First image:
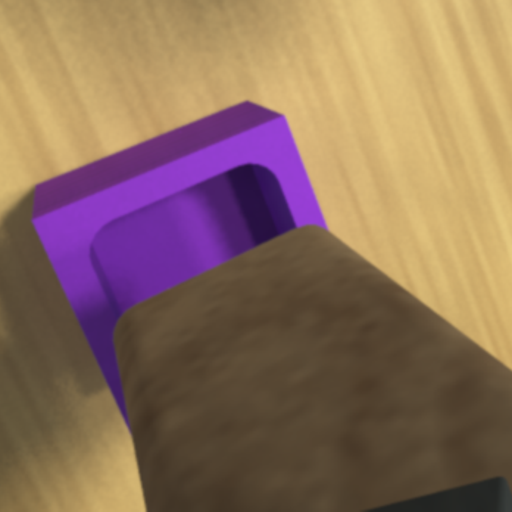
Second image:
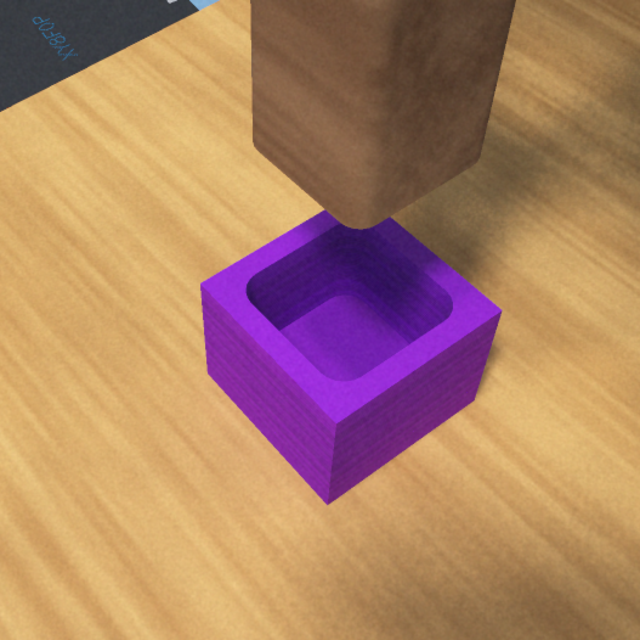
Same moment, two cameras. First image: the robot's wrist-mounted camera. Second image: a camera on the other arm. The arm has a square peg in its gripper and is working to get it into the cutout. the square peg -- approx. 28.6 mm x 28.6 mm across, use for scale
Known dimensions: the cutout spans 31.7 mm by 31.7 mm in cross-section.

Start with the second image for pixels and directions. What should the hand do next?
It's lined up and straight, so push it straight in.
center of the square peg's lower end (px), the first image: [261, 364]
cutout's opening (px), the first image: [213, 277]
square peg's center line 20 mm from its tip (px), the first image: [303, 433]
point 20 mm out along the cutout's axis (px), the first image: [236, 314]
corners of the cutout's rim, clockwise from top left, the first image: [77, 234], [268, 152], [331, 314], [155, 407]
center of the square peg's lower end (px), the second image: [364, 146]
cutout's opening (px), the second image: [348, 296]
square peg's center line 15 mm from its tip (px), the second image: [372, 72]
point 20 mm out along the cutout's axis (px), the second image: [355, 226]
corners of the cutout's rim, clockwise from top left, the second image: [234, 286], [355, 213], [465, 307], [339, 391]
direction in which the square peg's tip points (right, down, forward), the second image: [0.05, 0.59, 0.81]
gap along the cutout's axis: 38.2 mm
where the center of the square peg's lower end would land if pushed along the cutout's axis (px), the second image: [349, 293]
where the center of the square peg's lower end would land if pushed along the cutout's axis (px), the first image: [210, 281]
